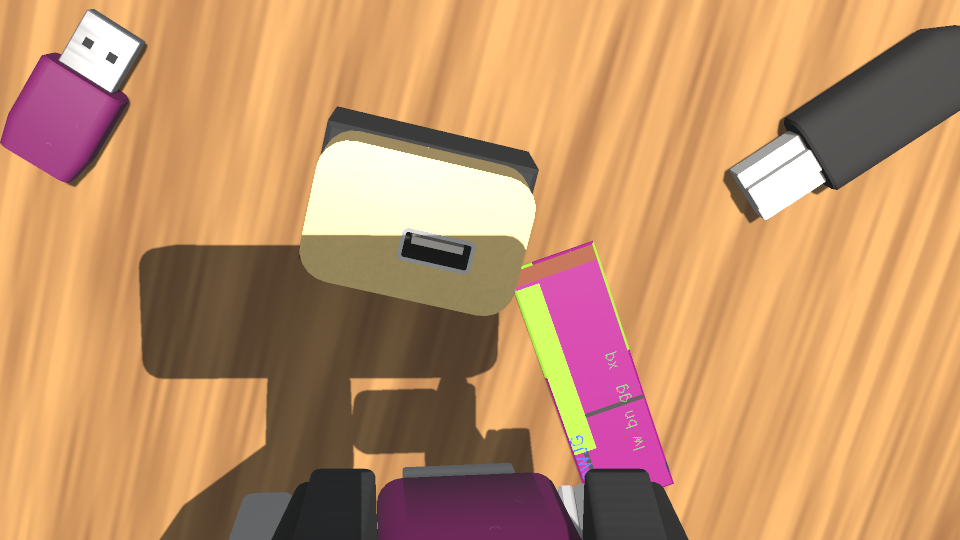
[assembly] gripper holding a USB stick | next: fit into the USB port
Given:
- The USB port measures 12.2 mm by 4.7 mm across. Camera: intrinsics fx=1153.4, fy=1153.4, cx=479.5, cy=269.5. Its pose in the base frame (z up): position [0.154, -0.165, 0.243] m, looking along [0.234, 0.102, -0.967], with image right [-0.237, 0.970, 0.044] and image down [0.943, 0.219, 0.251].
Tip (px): [457, 484]
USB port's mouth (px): [436, 251]
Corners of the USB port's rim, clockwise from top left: [406, 231], [472, 246], [465, 270], [400, 256]
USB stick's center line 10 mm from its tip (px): [465, 516]
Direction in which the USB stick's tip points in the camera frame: [-0.10, -0.15, 0.98]
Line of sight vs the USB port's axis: 13.6°
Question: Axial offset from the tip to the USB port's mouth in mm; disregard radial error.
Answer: Can't tell exactly from nearly end-on: about 81 to 103 mm. A look from the side would help.
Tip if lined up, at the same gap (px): [442, 442]
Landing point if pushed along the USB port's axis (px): [445, 277]
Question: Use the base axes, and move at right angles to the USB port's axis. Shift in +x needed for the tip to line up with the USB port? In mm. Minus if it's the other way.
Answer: -4
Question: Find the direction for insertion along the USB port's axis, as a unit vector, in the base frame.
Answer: [0.00, 0.00, -1.00]
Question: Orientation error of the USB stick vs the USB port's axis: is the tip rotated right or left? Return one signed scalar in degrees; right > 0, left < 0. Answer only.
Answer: -3.3
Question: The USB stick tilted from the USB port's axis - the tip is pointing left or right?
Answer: Left
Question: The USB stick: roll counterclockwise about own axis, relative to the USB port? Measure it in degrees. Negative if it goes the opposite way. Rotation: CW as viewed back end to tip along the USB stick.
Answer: 13.8
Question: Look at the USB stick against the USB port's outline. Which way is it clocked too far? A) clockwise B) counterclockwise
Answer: B
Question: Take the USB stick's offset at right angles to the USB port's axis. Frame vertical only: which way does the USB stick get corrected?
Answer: Toward the top
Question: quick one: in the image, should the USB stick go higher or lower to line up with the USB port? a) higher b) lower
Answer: a
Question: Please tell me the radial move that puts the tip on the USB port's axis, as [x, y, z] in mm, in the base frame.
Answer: [-4.4, -2.7, 0.0]
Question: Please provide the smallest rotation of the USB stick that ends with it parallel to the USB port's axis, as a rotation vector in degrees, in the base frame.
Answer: [2, 7, 0]
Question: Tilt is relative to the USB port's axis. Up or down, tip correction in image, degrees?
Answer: Up 6.1°
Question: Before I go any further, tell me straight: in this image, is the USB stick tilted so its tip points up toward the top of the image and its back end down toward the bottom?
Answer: No
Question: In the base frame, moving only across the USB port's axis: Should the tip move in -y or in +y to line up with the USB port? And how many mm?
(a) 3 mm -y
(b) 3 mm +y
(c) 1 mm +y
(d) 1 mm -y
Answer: a
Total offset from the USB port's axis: 5 mm
